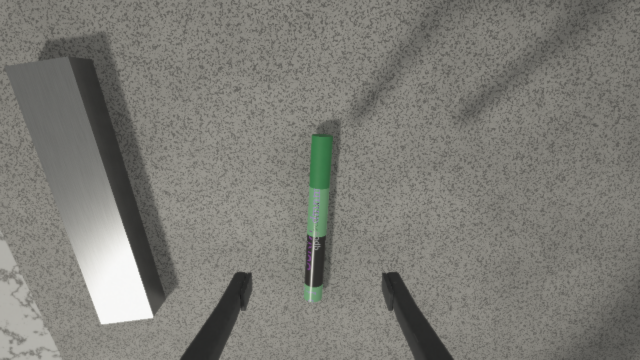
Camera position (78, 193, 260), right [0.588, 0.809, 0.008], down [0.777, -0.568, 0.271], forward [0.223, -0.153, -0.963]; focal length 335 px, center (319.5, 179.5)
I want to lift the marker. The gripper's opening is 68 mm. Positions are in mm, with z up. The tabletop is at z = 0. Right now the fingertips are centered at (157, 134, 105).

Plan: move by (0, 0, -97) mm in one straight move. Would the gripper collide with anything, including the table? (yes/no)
no
